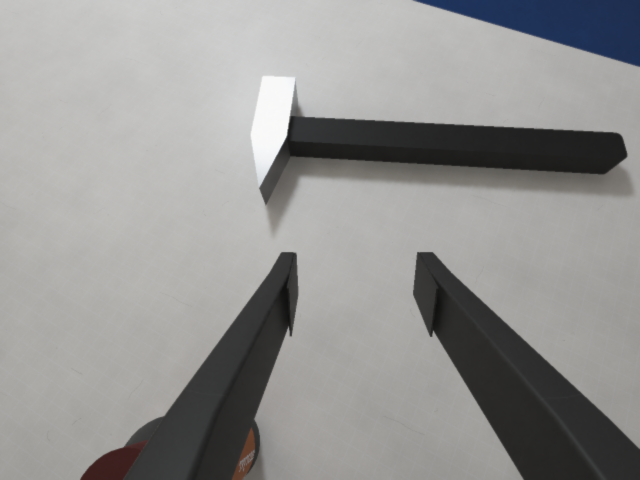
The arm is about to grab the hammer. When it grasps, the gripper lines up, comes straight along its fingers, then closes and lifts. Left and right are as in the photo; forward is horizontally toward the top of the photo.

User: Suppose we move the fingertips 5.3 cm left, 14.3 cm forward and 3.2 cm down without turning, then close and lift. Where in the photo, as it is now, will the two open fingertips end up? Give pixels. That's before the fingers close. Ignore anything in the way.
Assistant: [227, 81] and [300, 79]

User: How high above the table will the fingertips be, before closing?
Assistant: 5.0 cm

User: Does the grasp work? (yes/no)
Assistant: no
